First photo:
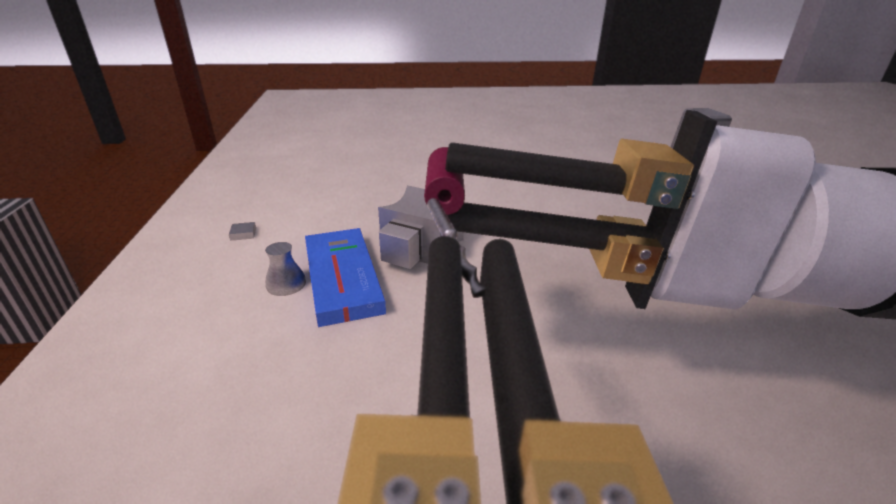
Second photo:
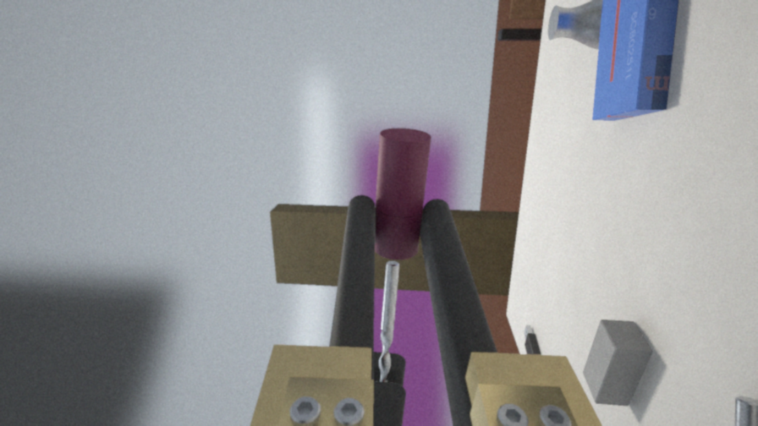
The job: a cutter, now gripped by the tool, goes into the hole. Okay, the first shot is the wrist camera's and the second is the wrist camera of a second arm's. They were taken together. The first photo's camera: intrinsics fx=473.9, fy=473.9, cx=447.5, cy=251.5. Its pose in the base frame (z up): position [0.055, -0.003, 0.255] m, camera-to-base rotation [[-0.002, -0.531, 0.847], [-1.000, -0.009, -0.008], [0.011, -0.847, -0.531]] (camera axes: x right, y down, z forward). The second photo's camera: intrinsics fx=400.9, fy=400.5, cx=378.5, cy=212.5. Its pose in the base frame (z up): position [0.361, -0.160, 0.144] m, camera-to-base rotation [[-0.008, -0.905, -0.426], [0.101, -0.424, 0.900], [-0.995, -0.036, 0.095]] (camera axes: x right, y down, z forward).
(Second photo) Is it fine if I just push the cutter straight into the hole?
Not yet. Tilt the cutter's back end 13.3 degrees away from the viewer, pivoting on its leading end. Shift the cutter 0.5 mm to the right and 5.5 mm toward the viewer. Then slide it straight in.
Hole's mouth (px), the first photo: (444, 196)
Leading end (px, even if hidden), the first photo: (433, 203)
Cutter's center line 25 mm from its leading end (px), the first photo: (444, 226)
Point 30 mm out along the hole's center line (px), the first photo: (444, 221)
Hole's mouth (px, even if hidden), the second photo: (395, 248)
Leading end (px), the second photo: (393, 262)
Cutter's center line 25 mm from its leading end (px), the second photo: (388, 310)
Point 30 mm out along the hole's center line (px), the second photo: (390, 301)
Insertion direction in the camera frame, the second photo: [0.06, -0.90, -0.43]
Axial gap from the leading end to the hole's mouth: 11.3 mm
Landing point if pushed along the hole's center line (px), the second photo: (394, 242)
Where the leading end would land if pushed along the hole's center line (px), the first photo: (433, 195)
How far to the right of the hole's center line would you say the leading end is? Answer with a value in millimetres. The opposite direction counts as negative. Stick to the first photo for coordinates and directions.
-5.5
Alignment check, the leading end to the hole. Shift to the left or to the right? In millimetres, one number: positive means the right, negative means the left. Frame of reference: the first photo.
5.5
